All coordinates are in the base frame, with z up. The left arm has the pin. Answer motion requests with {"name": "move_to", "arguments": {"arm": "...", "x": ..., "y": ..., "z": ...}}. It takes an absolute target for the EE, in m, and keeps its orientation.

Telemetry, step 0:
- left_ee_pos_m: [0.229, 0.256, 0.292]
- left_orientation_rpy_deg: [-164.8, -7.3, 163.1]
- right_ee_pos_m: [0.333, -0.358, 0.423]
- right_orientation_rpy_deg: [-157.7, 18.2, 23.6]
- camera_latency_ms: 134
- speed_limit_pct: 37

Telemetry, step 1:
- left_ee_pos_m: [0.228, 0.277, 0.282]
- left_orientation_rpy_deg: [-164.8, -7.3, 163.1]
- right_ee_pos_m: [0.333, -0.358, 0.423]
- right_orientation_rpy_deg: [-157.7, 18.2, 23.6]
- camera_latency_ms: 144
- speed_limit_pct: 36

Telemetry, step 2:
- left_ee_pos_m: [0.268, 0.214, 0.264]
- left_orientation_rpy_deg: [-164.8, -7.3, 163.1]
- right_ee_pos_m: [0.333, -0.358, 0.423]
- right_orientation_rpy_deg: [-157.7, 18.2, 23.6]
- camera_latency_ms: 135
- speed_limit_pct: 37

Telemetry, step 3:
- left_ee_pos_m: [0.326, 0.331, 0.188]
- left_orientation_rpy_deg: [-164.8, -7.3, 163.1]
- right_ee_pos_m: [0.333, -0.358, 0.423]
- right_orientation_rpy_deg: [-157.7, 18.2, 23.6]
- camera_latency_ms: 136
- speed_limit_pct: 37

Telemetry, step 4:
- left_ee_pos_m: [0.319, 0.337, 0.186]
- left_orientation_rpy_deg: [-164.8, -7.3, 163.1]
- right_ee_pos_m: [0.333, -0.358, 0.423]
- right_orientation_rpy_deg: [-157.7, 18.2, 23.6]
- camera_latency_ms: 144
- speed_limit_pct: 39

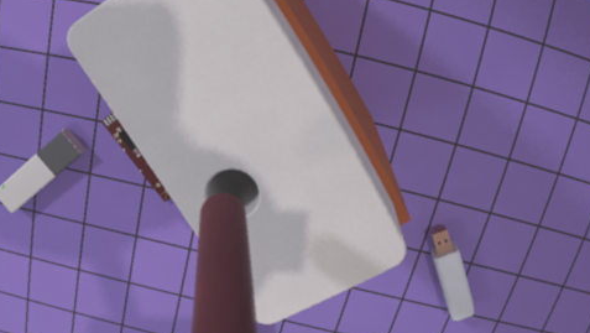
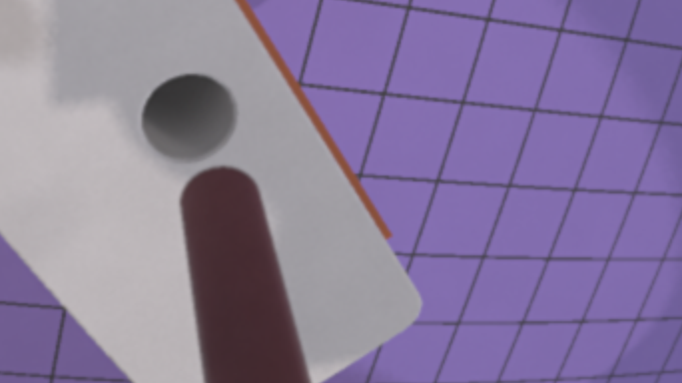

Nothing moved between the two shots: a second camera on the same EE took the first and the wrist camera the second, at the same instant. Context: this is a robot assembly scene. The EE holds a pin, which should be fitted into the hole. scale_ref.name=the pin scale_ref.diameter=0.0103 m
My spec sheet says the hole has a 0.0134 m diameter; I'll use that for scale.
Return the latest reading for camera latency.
144 ms
